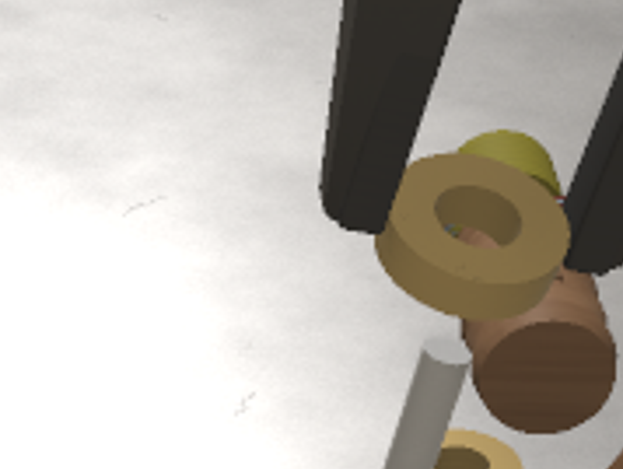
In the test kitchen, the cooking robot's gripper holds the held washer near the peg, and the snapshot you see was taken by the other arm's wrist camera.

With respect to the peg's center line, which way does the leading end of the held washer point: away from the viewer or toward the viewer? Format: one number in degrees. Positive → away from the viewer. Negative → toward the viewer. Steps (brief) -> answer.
If it were straight, the held washer would be seen about 65° from end-on
It's seen about 49° from end-on
Its rear end leans 65 - 49 = 16° toward the viewer, so its leading end points away from the viewer
So: 16
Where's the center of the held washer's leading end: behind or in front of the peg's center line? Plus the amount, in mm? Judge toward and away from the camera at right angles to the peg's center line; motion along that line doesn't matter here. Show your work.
Leading end at (462, 255), peg at (447, 350)
Gap along the axis ≈ 13.6 mm
Pushed straight on, it lands at (430, 355)
Its miss has a component of 9.5 px toward the viewer
Scale that way ≈ 4.06 px/mm
Offset = 9.5 / 4.06 = 2.3 mm
So: In front, 2.3 mm
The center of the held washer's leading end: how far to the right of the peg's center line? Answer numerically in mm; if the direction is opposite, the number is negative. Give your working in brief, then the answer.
Leading end at (462, 255), peg at (447, 350)
Gap along the axis ≈ 13.6 mm
Pushed straight on, it lands at (430, 355)
Its miss has a component of 15.0 px to the left
Scale that way ≈ 8.46 px/mm
Offset = 15.0 / 8.46 = 1.8 mm
So: -1.8
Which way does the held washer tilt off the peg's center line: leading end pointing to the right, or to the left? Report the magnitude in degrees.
Left, 3 degrees
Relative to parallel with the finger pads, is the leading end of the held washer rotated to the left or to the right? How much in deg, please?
Right, 4 degrees
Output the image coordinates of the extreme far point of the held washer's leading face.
(482, 200)
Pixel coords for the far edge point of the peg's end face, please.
(451, 339)
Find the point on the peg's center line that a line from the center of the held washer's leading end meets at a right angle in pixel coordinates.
(480, 251)
